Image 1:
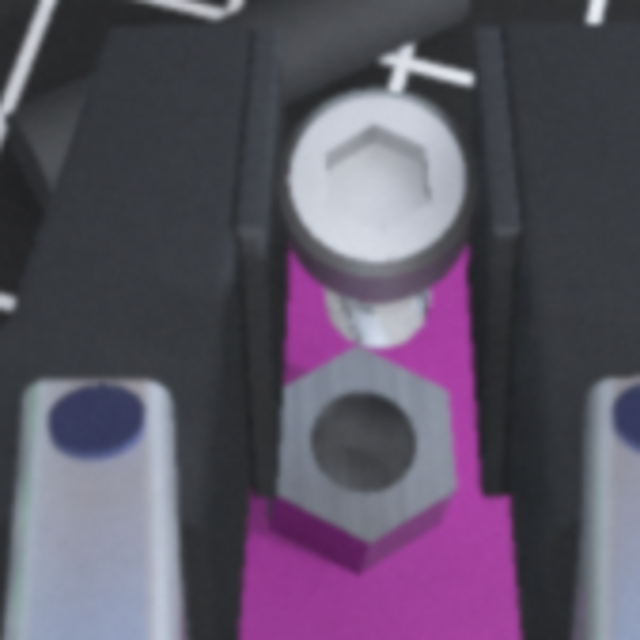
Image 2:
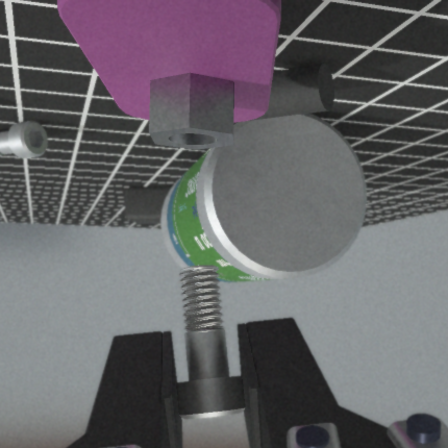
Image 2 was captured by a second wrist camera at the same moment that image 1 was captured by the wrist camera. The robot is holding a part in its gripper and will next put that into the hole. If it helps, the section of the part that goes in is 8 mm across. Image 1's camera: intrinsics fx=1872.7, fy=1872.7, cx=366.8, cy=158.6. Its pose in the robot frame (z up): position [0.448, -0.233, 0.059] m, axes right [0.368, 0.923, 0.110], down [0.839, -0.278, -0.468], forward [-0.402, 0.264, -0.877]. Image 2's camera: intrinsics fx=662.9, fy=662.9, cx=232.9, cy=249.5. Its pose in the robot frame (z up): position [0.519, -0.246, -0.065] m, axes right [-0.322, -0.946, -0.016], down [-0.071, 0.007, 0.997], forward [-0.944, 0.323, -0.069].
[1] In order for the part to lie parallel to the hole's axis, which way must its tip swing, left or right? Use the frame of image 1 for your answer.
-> Left
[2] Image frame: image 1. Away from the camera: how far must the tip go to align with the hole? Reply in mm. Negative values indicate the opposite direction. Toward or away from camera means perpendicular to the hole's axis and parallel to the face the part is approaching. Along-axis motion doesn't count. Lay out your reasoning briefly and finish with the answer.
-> Image 1: tip at [378, 299], hole at [363, 441]
Image 2: tip at [198, 268], hole at [192, 139]
Let g be the gap along the axis, d the offset away from image 1's camera, and s the offset to the right in image 1
s ≈ -2.2 mm
In image 1 it looks 10.5 mm out along the axis: 0.35 g + 0.94 d + 0.02 s = 10.5
In image 2 it looks 24.6 mm out along the axis: 0.97 g + 0.22 d - 0.06 s = 24.6
Solving: g = 24.8 mm, d = 2.0 mm
=> -2.0
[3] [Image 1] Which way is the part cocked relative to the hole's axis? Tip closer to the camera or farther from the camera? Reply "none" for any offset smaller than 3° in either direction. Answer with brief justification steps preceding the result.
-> If it were straight, the part would be seen about 25° from end-on
It's seen about 16° from end-on
Its tail end leans 25 - 16 = 9° closer to the camera, so its tip points farther from the camera
=> Farther
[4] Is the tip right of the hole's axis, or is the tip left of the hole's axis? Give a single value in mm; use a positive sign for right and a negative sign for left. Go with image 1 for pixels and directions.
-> -2.2
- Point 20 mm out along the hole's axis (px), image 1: [391, 354]
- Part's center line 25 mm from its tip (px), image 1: [377, 191]
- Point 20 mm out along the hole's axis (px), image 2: [190, 243]
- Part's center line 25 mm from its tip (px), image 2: [211, 400]
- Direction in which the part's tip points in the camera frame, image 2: [-0.11, -0.97, 0.20]
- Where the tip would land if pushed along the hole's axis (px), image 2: [200, 142]
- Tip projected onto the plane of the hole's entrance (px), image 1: [345, 413]
